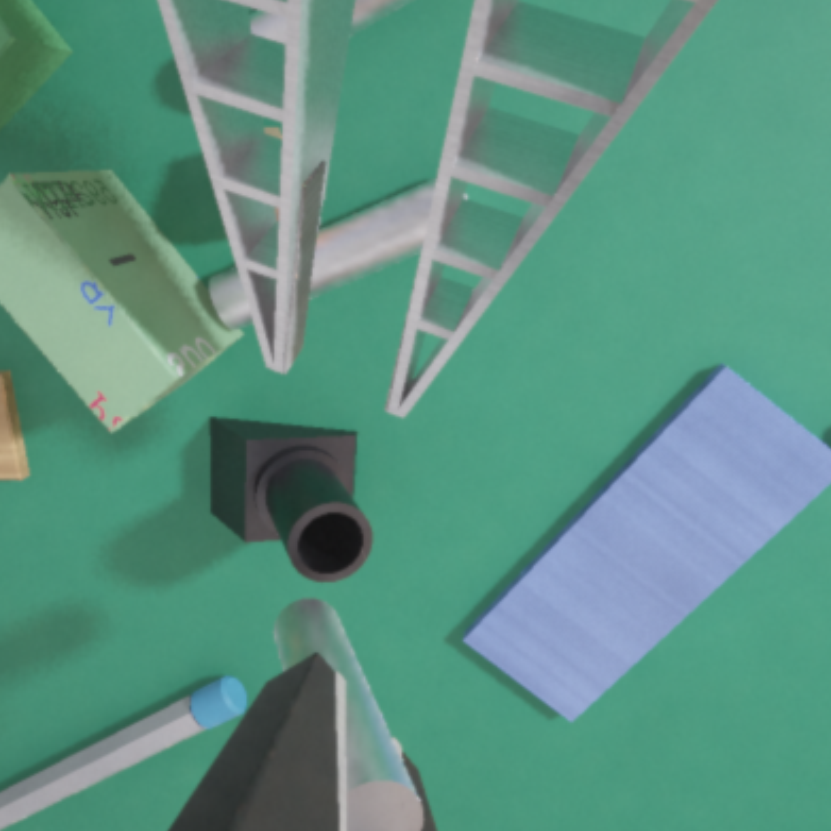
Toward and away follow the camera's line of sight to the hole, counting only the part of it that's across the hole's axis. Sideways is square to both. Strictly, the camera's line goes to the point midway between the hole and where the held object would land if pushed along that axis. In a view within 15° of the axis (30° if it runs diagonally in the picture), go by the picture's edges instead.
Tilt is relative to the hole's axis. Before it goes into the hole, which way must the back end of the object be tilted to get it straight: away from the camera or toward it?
The back end must be tilted 6° away from the camera.
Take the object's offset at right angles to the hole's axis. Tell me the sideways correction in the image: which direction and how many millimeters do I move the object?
Right, 11 mm
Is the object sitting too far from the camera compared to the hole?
Yes
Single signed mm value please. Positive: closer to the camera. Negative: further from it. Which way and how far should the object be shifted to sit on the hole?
7
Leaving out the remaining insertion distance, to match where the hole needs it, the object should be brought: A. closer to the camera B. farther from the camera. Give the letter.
A
